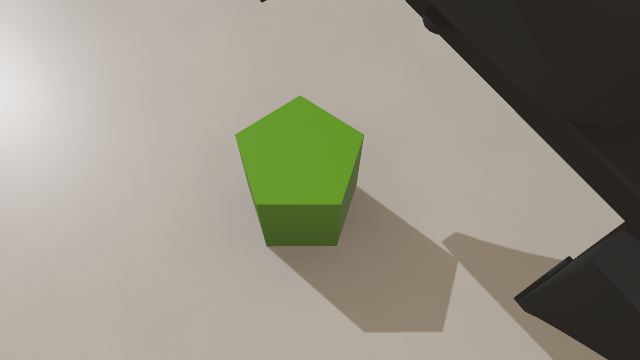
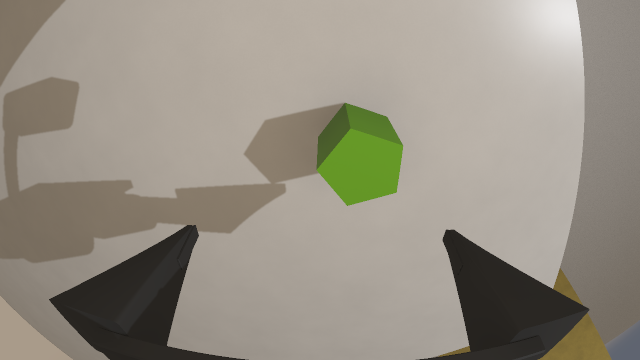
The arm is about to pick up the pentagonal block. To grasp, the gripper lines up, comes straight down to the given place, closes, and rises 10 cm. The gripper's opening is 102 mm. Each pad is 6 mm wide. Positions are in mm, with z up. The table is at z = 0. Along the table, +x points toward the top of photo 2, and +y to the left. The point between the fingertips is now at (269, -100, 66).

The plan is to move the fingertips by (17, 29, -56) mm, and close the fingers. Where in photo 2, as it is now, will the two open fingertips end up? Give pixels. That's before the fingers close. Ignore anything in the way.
(180, 138) and (363, 138)

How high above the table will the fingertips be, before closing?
10 mm

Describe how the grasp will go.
A finger hits the pentagonal block on the way in.

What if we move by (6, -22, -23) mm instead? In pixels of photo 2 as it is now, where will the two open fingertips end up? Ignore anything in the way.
(257, 188) and (472, 191)

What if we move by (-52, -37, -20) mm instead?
(295, 278) and (465, 273)

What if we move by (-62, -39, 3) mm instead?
(297, 322) and (475, 313)

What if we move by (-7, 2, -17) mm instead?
(209, 218) and (426, 222)

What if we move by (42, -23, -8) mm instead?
(239, 125) and (510, 136)

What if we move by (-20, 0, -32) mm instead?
(226, 218) and (416, 222)

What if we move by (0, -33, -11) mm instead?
(277, 215) and (496, 215)
